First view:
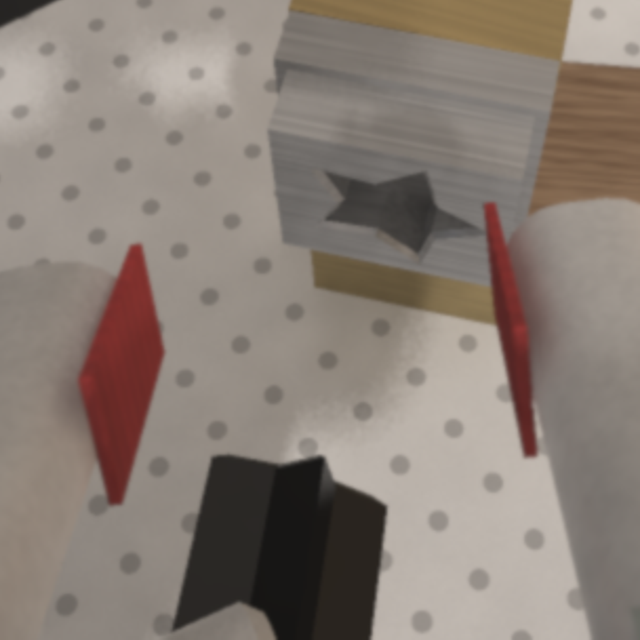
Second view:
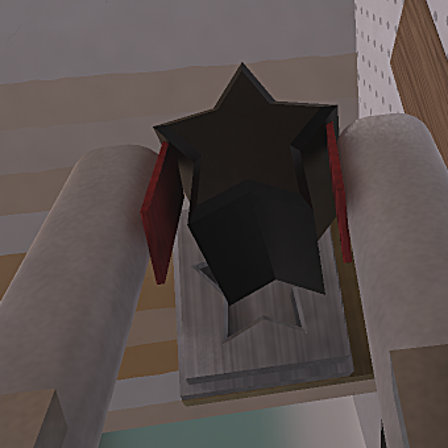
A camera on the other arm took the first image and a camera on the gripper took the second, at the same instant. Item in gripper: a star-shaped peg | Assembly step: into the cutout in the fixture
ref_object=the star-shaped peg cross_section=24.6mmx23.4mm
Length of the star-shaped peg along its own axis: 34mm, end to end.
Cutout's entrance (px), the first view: (392, 214)
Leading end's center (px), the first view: (292, 483)
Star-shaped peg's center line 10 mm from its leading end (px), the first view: (279, 557)
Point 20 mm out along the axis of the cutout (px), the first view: (360, 335)
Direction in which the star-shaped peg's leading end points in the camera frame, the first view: [0.11, -0.76, 0.65]
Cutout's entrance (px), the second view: (259, 279)
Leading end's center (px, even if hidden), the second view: (273, 240)
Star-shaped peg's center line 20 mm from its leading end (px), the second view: (259, 187)
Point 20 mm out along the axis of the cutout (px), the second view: (261, 254)
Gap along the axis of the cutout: 42.0 mm
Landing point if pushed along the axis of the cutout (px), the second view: (267, 297)
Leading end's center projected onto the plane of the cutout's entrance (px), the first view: (365, 213)

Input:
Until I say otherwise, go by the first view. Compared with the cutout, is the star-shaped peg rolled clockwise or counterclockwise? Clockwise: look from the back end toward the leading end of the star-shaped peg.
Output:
Clockwise

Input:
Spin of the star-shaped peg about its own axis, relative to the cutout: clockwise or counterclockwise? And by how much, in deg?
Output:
3° clockwise

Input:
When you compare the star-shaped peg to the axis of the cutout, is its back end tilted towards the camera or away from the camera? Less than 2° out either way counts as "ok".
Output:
Towards

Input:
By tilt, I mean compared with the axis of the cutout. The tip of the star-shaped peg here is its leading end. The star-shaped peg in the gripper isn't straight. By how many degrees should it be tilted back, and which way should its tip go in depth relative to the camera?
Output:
8°, tip toward the camera

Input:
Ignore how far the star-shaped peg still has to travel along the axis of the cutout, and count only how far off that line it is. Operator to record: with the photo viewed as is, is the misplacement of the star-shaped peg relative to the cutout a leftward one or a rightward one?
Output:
Leftward

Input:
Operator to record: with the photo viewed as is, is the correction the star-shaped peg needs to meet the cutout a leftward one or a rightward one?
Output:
Rightward

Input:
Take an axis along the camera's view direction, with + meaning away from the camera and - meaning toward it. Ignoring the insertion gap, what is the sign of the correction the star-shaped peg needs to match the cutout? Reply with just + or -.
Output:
-

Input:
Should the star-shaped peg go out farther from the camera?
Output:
No

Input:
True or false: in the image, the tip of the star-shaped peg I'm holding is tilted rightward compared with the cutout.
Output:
False

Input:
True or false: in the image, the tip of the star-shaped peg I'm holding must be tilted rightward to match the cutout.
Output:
True
